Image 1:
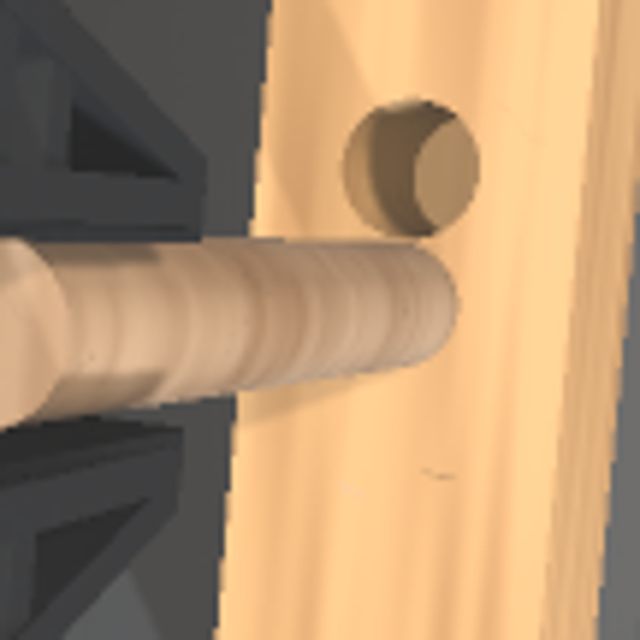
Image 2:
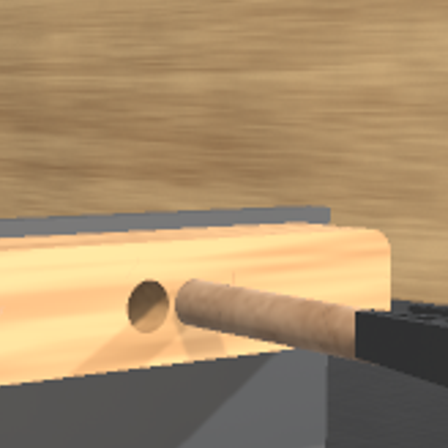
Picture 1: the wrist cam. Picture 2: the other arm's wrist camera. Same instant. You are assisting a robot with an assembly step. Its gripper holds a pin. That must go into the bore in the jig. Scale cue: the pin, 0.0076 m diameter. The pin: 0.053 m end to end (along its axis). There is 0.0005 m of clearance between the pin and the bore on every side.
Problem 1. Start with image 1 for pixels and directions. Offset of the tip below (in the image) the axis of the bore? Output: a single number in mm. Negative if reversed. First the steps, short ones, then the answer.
Tip at (395, 304), bore at (409, 169)
Gap along the axis ≈ 1.3 mm
Pushed straight in, it lands at (401, 304)
Its miss has a component of 135.2 px down in the image
Scale that way ≈ 16.6 px/mm
Offset = 135.2 / 16.6 = 8.1 mm
Final answer: 8.1
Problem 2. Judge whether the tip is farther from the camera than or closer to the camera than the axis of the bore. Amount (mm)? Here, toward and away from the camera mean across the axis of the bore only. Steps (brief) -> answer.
Image 1: tip at (395, 304), bore at (409, 169)
Image 2: tip at (192, 302), bore at (148, 306)
Let g be the gap along the axis, d the offset away from image 1's camera, and s the offset downward in image 1
s ≈ 8.1 mm
In image 1 it looks -0.4 mm out along the axis: 0.27 g + 0.96 d - 0.11 s = -0.4
In image 2 it looks 6.9 mm out along the axis: 0.64 g + 0.19 d + 0.75 s = 6.9
Solving: g = 1.2 mm, d = 0.2 mm
Final answer: 0.2 mm farther
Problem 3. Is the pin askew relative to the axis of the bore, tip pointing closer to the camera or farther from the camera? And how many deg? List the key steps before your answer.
If it were straight, the pin would be seen about 16° from end-on
It's seen about 17° from end-on
Its rear end leans 17 - 16 = 1° farther from the camera, so its tip points closer to the camera
Final answer: 1 degree closer
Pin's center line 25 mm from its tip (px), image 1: (244, 314)
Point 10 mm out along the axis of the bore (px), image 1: (361, 162)
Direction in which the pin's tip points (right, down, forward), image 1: [0.47, 0.00, 0.88]
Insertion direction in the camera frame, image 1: [0.45, 0.00, 0.89]
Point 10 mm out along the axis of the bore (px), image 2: (189, 313)
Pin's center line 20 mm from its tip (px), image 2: (278, 318)
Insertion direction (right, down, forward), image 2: [-0.69, -0.03, 0.73]
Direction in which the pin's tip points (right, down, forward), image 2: [-0.69, -0.06, 0.72]
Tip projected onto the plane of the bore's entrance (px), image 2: (187, 301)
